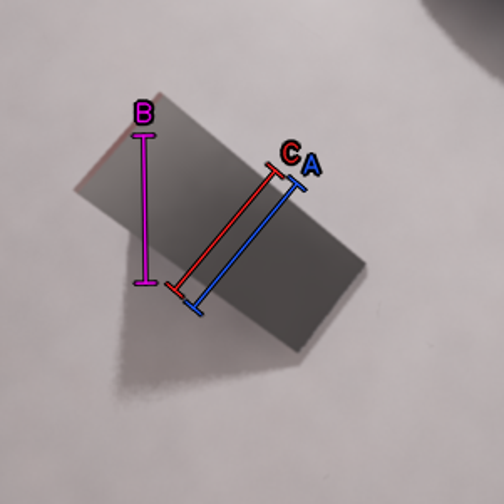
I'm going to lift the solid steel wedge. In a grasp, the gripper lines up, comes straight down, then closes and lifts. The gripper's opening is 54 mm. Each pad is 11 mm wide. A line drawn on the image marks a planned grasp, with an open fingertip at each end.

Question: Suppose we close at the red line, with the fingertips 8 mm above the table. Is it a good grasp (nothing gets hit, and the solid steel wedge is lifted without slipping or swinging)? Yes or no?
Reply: Yes
